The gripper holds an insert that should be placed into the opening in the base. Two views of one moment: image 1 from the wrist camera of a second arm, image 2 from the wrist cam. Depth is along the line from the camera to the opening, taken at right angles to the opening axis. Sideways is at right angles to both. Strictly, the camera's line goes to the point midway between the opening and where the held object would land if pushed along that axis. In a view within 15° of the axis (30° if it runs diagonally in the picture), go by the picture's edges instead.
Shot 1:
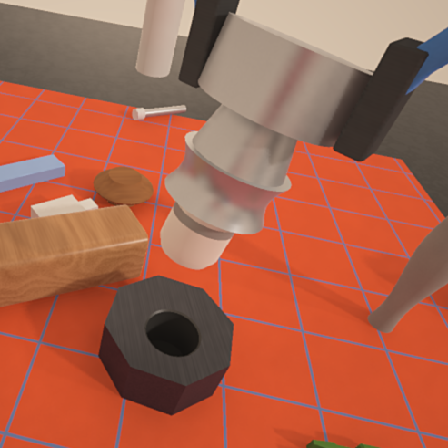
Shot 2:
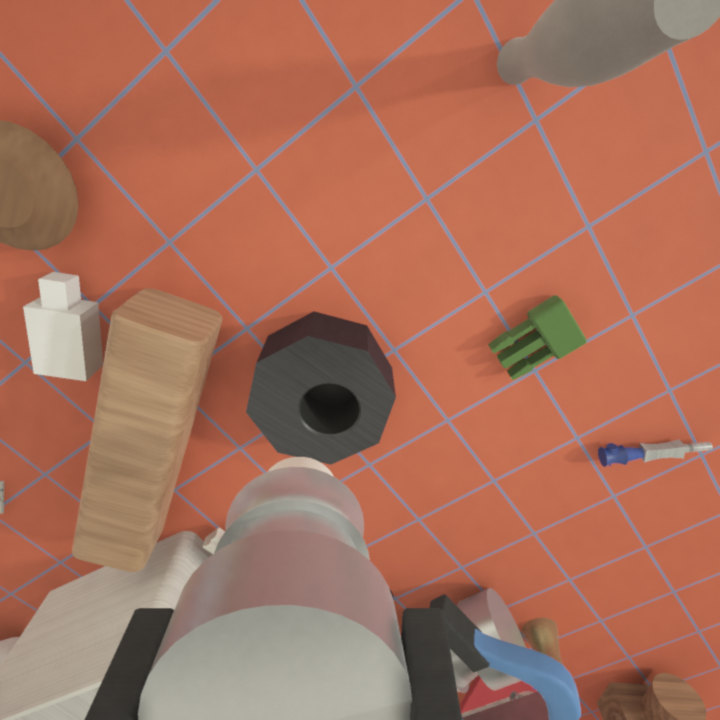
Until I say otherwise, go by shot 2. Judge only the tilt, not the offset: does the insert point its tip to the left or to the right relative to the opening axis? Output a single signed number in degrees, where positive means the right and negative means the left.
-3
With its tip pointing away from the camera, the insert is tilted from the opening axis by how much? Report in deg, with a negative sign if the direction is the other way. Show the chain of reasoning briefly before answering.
Tip at [299, 484]
50 mm back along its center line: [289, 592]
If it were straight, that would be at [276, 626]
The difference has a component of 30.0 px nearer to the camera
At about 2.73 px/mm, that's 30.0 / 2.73 = 11.0 mm
Its tail end leans asin(11.0 / 50) = 13° that way, so its tip points further from the camera
So: 13
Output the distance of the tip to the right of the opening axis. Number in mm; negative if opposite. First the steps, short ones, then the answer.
Tip at [299, 484], opening at [329, 410]
Gap along the axis ≈ 45.7 mm
Pushed straight in, it lands at [311, 410]
Its miss has a component of 17.4 px to the left
Scale that way ≈ 2.37 px/mm
Offset = 17.4 / 2.37 = 7.3 mm
So: -7.3
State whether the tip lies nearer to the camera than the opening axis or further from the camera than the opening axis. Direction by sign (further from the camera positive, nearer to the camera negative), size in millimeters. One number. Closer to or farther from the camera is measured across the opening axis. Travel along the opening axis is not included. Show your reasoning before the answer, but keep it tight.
Shot 2: tip at [299, 484], opening at [329, 410]
Shot 1: tip at [184, 251], opening at [172, 331]
Let g be the gap along the axis, d the offset away from shot 2's camera, and s the offset to the right in shot 2
s ≈ -7.4 mm
In shot 2 it looks 25.7 mm out along the axis: 0.55 g + 0.84 d + 0.03 s = 25.7
In shot 1 it looks 31.2 mm out along the axis: 0.64 g - 0.66 d - 0.4 s = 31.2
Solving: g = 45.3 mm, d = 1.2 mm
So: 1.2
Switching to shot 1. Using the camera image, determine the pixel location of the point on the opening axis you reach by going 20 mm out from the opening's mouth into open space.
[183, 304]
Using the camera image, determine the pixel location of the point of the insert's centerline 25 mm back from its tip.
[214, 200]
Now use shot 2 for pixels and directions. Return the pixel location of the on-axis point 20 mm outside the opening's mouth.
[326, 439]
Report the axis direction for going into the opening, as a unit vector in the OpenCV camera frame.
[0.00, -0.45, 0.89]
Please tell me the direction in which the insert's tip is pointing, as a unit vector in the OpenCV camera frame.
[-0.08, -0.25, 0.96]
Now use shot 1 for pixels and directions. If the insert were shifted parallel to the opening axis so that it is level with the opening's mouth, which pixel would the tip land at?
[160, 321]
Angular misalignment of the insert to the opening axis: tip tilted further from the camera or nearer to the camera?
nearer
